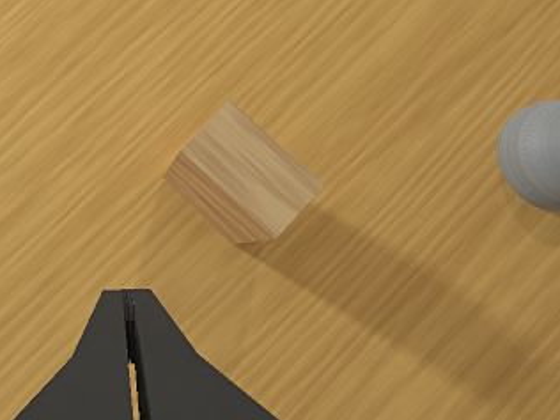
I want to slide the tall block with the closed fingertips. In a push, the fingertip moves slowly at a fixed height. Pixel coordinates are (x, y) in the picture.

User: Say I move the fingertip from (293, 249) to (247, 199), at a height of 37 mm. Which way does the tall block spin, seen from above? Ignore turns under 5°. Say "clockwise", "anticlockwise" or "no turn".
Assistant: no turn
